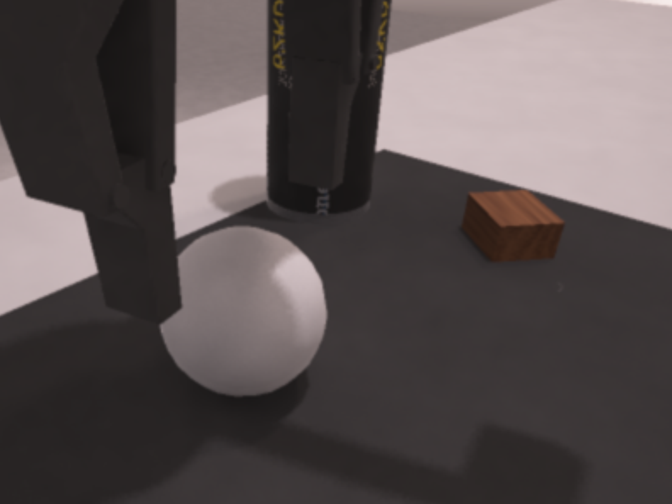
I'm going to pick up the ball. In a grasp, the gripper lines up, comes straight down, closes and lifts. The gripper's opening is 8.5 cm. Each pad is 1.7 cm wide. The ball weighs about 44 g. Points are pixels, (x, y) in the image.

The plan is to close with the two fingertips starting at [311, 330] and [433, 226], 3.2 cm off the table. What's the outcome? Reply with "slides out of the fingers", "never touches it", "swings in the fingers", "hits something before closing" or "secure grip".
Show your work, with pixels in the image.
Way in: a finger hits the ball at [287, 294].
Answer: hits something before closing
